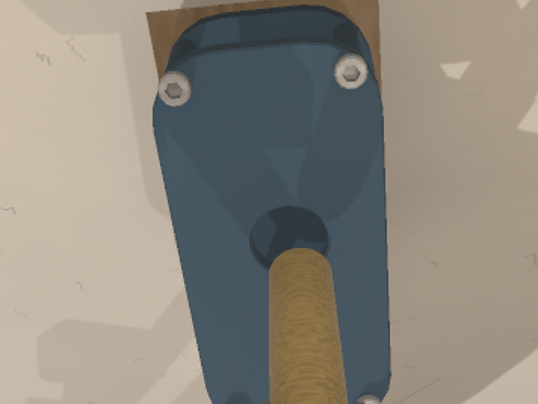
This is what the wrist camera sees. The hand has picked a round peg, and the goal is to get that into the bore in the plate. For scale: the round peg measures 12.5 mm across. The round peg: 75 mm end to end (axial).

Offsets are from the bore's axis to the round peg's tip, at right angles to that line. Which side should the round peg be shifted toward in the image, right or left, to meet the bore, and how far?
Left, 2 mm

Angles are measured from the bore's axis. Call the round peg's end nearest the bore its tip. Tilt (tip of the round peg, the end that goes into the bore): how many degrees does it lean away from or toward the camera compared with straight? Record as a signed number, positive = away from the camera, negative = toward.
2°

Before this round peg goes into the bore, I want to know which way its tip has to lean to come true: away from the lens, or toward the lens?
Toward the lens

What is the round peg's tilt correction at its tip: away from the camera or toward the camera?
The tip needs 2° toward the camera.

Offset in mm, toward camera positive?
-4 mm

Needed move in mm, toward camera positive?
4 mm

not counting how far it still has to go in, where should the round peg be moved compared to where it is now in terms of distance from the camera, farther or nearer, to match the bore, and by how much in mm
nearer, 4 mm
